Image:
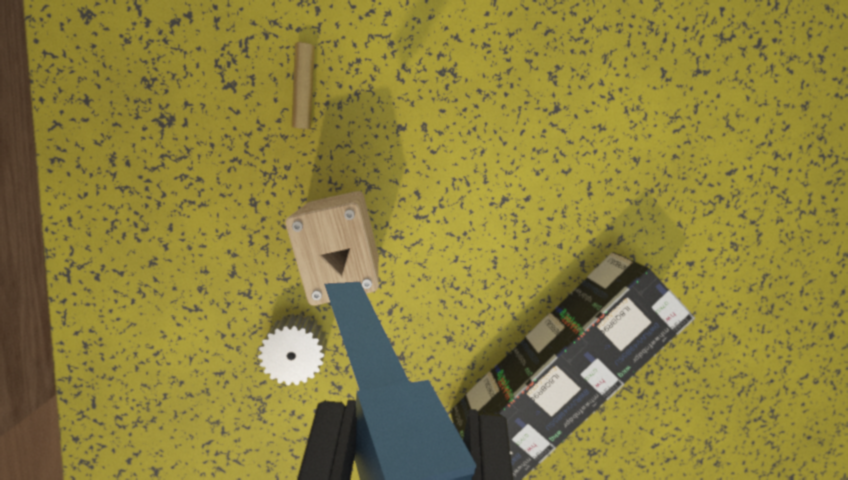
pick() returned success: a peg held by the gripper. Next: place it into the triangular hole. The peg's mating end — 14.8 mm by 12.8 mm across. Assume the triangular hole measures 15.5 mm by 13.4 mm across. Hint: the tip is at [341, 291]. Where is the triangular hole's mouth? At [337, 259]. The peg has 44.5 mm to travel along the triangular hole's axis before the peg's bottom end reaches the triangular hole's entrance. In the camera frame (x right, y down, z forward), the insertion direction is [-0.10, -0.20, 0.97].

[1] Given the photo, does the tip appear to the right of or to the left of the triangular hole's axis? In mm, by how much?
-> right, 6 mm
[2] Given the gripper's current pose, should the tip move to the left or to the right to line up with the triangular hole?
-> left
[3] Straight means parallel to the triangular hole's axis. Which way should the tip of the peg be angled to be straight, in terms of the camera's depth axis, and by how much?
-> Away from the camera, 6°
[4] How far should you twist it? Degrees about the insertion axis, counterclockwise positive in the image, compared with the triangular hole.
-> +17
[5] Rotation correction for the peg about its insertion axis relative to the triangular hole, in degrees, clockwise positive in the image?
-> -17
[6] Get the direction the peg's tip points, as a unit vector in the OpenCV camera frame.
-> [-0.35, -0.38, 0.86]
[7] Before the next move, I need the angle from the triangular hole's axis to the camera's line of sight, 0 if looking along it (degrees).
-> 15°
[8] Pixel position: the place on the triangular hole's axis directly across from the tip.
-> [327, 287]
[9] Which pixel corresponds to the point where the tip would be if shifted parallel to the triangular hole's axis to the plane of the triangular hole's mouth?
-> [349, 263]
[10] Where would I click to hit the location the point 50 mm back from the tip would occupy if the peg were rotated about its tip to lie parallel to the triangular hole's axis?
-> [327, 345]
